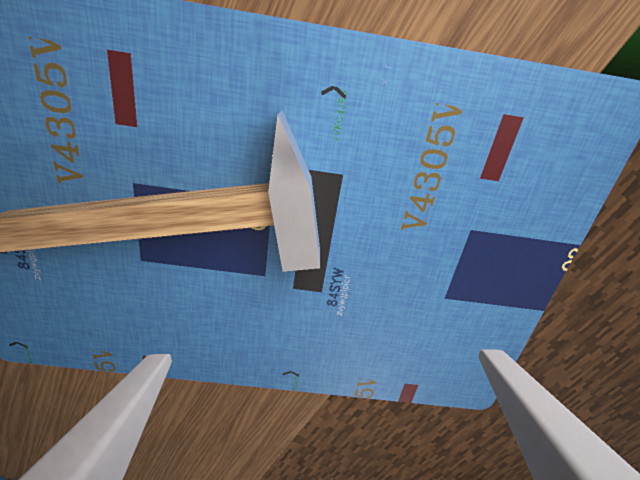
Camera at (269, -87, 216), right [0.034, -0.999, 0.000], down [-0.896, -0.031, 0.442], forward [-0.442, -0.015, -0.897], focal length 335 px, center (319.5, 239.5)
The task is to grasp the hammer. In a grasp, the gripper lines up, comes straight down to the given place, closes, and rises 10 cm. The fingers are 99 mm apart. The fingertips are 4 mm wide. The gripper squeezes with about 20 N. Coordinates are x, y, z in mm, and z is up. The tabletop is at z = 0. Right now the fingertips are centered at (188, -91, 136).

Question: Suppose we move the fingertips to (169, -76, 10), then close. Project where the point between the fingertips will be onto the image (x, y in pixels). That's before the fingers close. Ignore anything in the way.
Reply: (298, 237)

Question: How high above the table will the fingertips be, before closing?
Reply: 10 mm

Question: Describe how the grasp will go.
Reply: It's held firmly, and lifts cleanly.
